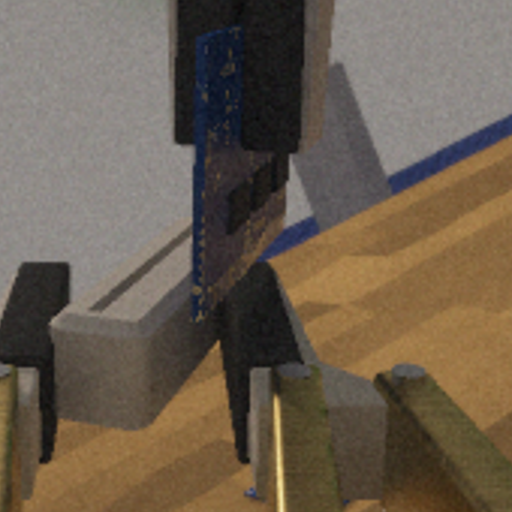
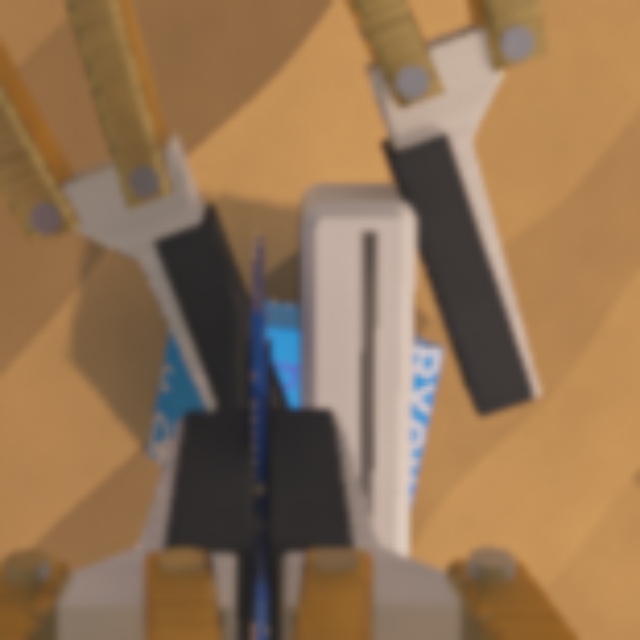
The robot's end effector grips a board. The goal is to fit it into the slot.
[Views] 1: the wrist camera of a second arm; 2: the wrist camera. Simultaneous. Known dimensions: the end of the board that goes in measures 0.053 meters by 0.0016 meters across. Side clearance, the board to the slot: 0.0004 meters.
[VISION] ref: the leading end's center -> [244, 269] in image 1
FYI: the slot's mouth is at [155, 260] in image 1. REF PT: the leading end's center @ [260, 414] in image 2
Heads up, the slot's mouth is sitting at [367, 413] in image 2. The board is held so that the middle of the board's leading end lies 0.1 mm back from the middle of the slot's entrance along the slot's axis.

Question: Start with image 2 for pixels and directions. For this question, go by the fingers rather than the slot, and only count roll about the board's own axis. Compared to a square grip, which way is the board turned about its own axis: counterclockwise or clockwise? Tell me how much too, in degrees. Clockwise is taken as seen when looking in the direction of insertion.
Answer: 0°
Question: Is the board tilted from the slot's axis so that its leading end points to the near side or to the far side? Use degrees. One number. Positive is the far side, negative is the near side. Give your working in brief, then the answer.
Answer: Leading end at [260, 414]
30 mm back along its center line: [259, 494]
If it were straight, that would be at [259, 494]
The difference has a component of 0.0 px to the far side
At about 7.48 px/mm, that's 0.0 / 7.48 = 0.0 mm
Its rear end leans asin(0.0 / 30) = 0° that way
Answer: 0
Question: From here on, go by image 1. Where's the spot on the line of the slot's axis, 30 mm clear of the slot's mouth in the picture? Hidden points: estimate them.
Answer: [156, 84]
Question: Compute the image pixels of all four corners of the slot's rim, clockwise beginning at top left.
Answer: [86, 310], [195, 220], [207, 221], [101, 312]
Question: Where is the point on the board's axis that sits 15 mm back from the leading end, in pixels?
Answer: [246, 180]
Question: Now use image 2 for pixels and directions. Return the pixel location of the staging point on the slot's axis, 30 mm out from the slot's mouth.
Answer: [383, 493]
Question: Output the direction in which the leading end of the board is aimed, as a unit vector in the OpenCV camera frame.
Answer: [0.01, -0.27, 0.96]
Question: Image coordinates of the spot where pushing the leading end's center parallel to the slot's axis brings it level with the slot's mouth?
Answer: [260, 414]
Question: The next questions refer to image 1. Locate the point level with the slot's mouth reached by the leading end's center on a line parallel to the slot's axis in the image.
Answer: [244, 270]
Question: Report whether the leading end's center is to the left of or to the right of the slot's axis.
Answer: Right
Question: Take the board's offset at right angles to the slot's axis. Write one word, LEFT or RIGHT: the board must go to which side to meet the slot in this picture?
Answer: LEFT
